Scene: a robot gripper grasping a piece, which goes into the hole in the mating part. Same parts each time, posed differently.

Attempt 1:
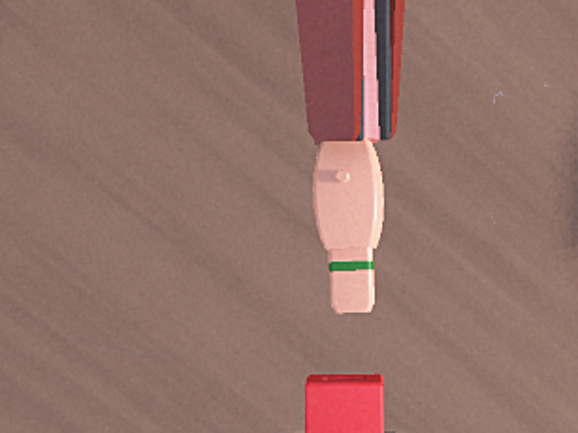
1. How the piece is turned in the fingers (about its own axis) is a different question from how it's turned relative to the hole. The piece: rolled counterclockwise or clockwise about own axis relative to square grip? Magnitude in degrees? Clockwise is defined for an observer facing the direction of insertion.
Counterclockwise, 11°
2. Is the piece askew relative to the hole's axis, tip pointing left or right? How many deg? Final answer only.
Right, 1°
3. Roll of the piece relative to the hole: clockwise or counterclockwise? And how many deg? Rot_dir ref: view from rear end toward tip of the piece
Clockwise, 10°
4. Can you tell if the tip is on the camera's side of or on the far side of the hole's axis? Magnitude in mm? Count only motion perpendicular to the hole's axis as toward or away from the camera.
0 mm
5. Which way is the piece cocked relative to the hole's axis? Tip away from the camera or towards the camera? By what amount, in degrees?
Towards, 7°
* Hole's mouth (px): (344, 378)
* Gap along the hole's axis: 10 mm

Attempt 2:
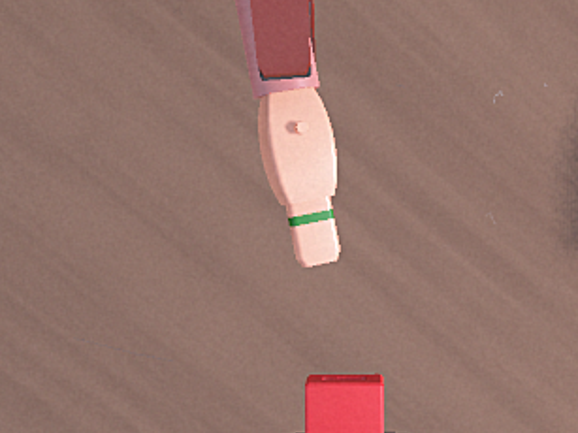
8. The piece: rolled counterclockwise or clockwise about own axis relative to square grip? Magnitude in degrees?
Counterclockwise, 17°
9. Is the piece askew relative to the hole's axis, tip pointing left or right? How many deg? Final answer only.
Right, 10°
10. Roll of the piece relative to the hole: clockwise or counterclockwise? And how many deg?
Counterclockwise, 18°
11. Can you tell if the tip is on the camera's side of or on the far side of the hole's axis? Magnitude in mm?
Camera's side, 2 mm
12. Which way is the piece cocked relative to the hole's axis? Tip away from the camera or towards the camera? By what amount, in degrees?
0°
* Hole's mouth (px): (344, 378)
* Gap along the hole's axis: 18 mm

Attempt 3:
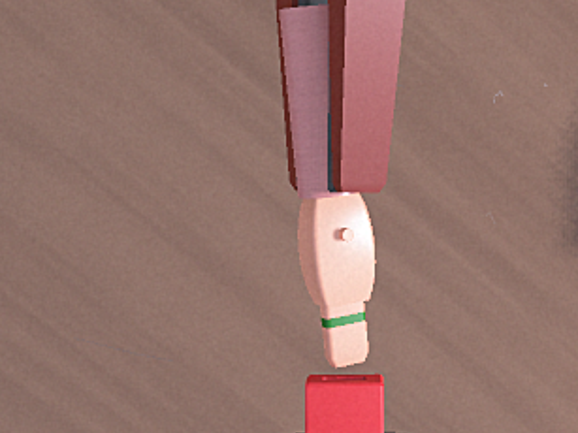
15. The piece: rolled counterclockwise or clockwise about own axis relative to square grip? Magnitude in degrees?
Clockwise, 3°
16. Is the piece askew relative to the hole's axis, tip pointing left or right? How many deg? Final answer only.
Right, 5°
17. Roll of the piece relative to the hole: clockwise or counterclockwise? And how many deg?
Counterclockwise, 25°
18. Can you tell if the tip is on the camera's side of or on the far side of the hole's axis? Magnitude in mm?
Far side, 1 mm
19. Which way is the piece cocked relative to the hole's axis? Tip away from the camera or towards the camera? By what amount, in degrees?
Away, 7°
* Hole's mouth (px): (344, 378)
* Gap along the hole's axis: 2 mm

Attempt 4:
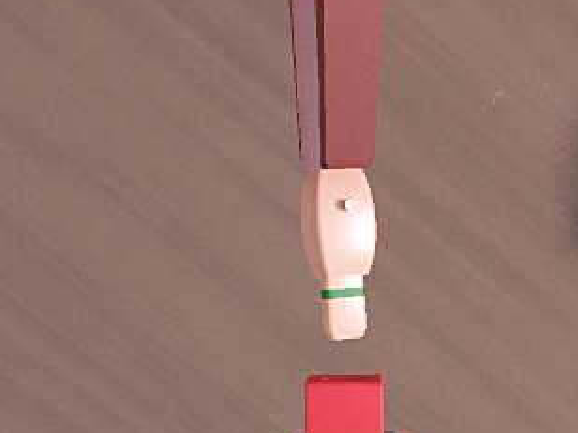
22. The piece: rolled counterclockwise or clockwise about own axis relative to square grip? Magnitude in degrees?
Counterclockwise, 11°
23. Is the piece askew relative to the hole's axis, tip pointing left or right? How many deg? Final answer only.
Right, 3°
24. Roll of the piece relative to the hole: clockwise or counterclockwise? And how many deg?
Counterclockwise, 26°
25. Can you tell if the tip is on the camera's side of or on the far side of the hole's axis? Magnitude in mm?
Far side, 3 mm
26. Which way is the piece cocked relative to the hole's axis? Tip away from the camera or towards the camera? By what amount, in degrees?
Towards, 3°
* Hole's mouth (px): (344, 378)
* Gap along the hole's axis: 6 mm
